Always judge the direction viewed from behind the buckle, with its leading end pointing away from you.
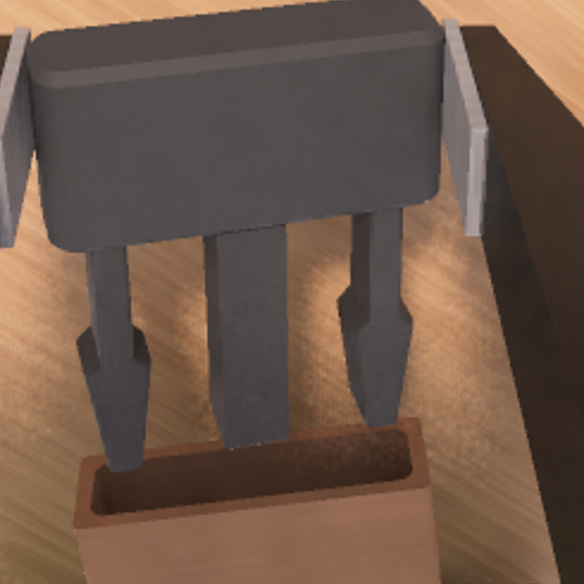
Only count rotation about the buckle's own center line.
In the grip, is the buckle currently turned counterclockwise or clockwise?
Counterclockwise
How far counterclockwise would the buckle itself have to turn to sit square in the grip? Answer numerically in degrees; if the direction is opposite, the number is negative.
-12
